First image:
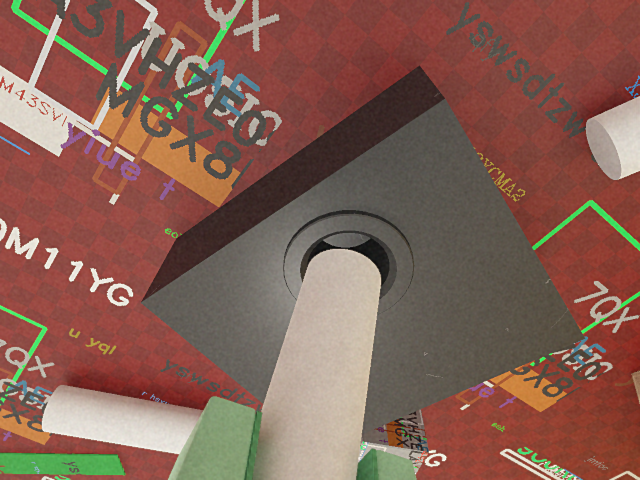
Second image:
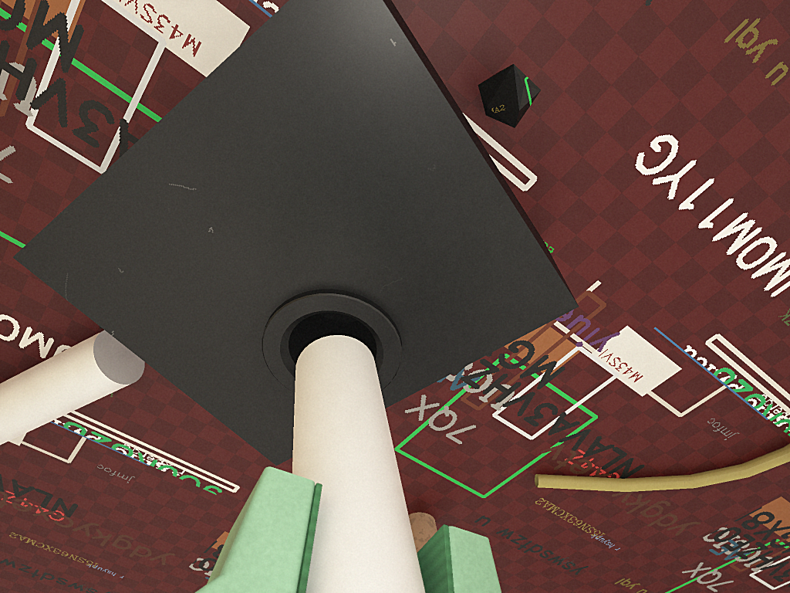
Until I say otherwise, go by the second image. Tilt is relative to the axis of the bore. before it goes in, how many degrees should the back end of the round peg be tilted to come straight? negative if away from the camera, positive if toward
-8°
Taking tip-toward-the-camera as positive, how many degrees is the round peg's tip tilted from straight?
-8 degrees
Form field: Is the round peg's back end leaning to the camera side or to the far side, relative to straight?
The back end leans 8° to the camera side.
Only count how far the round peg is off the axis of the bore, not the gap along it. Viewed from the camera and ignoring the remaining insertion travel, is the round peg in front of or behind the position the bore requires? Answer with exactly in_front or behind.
behind
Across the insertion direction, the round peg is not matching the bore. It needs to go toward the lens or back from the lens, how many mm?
Toward the lens, 1.1 mm.
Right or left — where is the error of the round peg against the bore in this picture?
Right
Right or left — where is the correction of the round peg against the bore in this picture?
Left
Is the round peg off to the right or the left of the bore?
It's off to the right.
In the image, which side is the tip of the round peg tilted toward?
Left
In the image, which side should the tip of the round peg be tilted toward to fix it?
Right
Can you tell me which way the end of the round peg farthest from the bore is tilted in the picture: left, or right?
Right
